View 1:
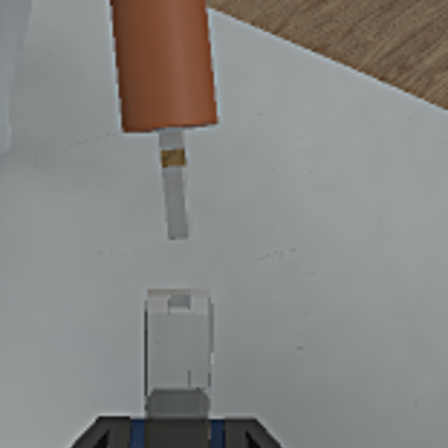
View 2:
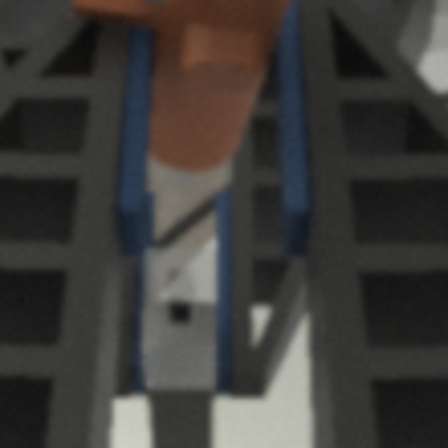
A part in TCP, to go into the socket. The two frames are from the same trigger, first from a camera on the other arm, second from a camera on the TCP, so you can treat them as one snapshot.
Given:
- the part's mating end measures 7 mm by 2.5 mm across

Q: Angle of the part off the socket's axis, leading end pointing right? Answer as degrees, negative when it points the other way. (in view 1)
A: +6
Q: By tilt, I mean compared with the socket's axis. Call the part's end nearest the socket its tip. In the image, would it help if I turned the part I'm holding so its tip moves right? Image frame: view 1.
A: No
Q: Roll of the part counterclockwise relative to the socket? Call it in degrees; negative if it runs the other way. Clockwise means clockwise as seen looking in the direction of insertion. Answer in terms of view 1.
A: -5
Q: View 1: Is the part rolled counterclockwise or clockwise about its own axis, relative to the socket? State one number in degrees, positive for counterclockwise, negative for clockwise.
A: -5
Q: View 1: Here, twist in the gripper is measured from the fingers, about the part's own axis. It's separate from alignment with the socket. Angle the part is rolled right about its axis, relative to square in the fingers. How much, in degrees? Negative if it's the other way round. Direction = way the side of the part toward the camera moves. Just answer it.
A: -5
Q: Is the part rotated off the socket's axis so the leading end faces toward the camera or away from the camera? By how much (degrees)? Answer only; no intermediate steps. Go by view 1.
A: toward, 9 degrees
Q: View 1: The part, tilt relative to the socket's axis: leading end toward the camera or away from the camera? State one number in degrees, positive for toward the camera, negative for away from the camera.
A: +9
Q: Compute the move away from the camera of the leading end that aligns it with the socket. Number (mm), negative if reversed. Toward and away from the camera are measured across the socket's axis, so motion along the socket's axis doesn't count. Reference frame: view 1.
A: +13.5
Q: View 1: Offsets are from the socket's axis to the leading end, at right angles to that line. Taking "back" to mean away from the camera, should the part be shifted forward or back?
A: back
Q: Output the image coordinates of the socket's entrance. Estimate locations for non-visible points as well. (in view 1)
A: (179, 301)
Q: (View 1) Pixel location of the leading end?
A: (181, 237)
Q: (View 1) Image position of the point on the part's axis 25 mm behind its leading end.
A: (162, 41)
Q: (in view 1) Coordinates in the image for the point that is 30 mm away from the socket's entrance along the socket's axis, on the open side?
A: (181, 86)
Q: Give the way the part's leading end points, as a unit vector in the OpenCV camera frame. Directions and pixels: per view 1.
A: [0.10, 1.00, 0.02]
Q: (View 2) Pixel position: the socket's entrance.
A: (180, 296)
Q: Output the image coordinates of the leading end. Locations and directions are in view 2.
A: (179, 159)
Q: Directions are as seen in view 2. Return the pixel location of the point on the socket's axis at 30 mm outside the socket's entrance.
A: (177, 186)
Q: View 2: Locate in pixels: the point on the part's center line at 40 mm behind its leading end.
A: (217, 24)
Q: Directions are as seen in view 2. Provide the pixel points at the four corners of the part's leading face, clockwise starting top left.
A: (173, 132), (192, 134), (186, 186), (166, 184)
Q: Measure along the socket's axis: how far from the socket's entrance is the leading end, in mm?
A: 11.9 mm
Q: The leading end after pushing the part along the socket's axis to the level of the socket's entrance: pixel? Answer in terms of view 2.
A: (180, 203)
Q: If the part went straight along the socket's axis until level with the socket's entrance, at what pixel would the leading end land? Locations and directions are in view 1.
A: (180, 327)
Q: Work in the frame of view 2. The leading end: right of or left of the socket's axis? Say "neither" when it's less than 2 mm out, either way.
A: neither
